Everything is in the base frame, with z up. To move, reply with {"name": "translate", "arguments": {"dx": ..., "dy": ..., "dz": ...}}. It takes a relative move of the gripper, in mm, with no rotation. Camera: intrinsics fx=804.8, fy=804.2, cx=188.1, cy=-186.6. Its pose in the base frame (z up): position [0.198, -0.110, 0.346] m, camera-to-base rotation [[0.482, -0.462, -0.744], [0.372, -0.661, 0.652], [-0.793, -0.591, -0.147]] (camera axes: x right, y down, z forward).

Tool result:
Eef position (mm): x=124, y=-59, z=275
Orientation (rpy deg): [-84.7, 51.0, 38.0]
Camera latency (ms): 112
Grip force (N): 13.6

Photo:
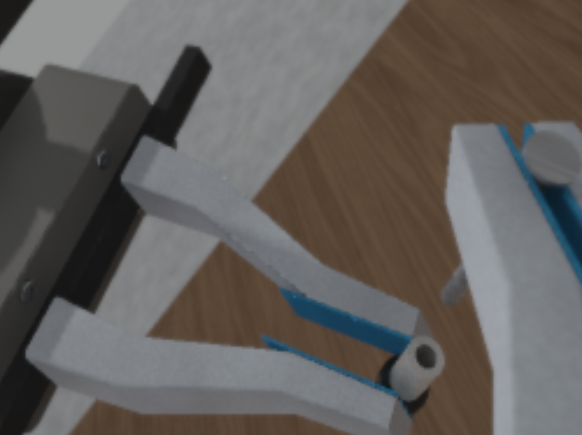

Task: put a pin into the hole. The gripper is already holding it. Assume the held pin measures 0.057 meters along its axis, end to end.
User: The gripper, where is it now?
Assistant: x=124, y=-59, z=275

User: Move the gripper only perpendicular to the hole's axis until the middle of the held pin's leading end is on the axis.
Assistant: {"name": "translate", "arguments": {"dx": 1, "dy": -2, "dz": -2}}

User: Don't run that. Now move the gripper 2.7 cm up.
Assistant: {"name": "translate", "arguments": {"dx": 0, "dy": 0, "dz": 27}}
